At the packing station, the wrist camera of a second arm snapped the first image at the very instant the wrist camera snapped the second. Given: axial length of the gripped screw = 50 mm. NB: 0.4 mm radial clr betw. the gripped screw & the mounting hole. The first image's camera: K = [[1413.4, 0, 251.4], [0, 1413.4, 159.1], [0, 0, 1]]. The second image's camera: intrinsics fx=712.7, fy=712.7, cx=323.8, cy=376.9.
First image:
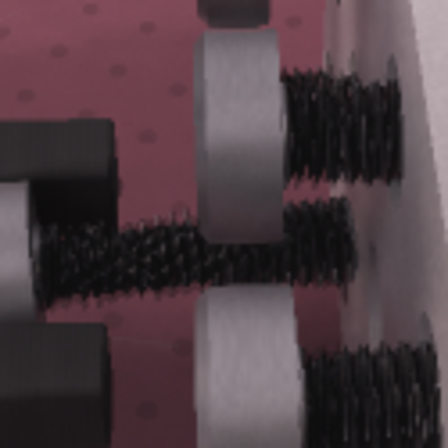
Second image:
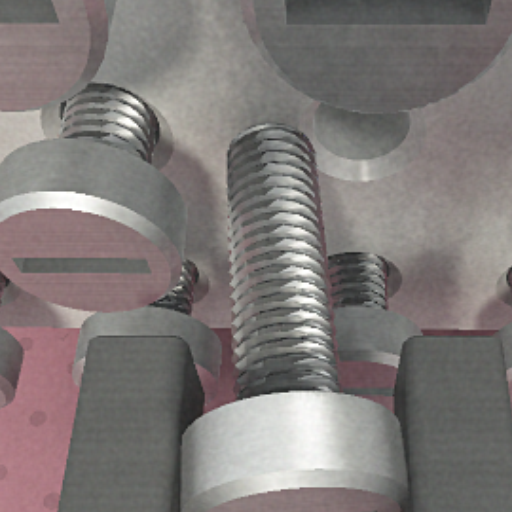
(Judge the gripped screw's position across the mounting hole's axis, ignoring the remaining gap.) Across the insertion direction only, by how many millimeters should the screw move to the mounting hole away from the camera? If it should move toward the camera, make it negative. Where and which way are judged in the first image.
-8 mm
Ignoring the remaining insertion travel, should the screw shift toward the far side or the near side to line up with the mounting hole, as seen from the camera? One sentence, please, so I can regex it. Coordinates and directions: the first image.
It should shift toward the near side.
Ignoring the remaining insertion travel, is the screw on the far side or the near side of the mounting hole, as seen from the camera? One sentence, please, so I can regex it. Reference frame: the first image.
It is on the far side.
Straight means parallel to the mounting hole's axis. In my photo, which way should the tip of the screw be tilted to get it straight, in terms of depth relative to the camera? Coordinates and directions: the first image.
Toward the camera
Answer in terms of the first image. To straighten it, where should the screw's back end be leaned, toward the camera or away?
It should be leaned away from the camera.
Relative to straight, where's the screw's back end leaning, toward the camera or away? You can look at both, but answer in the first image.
It's leaning toward the camera.
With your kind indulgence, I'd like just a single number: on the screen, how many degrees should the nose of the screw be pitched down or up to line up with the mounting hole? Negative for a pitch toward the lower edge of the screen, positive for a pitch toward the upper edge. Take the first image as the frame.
-4°
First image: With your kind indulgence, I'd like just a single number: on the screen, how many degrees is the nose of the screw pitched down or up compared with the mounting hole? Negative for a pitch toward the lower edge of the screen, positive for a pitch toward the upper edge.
+4°
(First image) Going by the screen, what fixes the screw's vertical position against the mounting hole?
Bring it lower
